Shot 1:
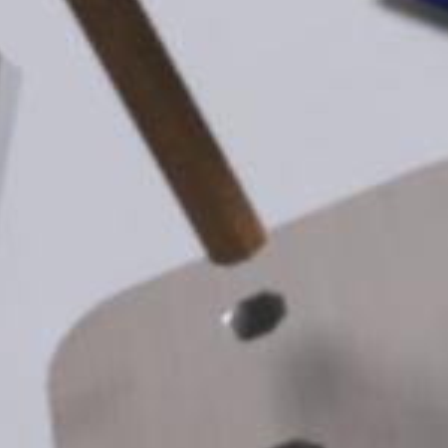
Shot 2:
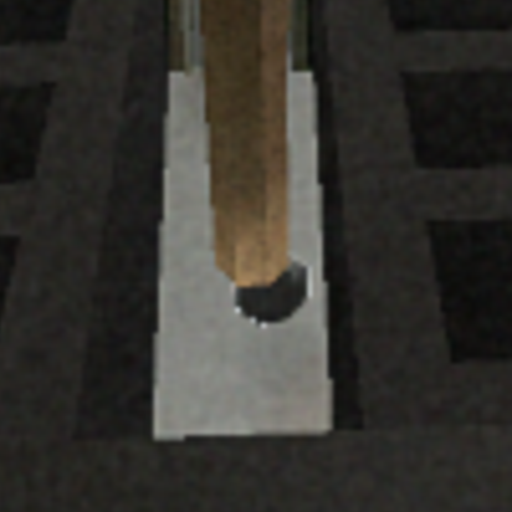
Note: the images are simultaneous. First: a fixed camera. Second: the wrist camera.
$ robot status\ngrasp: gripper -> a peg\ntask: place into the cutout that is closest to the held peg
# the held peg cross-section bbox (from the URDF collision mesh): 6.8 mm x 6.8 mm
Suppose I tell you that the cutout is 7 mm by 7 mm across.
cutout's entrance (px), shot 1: [255, 316]
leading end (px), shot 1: [239, 248]
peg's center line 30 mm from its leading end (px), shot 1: [123, 37]
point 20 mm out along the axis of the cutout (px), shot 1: [181, 196]
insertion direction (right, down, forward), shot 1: [0.51, 0.71, 0.48]
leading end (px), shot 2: [252, 251]
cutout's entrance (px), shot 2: [270, 285]
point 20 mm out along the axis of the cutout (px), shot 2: [231, 163]
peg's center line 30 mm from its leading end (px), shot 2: [244, 41]
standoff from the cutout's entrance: 0.010 m
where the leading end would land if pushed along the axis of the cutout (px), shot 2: [271, 311]
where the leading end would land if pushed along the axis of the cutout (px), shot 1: [276, 307]

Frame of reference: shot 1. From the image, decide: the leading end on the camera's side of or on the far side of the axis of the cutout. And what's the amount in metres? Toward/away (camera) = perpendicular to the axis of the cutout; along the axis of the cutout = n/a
camera's side, 0.001 m

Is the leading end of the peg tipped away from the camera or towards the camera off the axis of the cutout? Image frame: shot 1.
towards

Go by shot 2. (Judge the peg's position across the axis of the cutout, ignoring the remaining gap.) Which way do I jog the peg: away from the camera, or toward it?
away

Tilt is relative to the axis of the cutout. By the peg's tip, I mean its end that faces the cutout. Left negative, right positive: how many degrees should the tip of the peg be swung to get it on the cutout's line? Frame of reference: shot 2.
9°
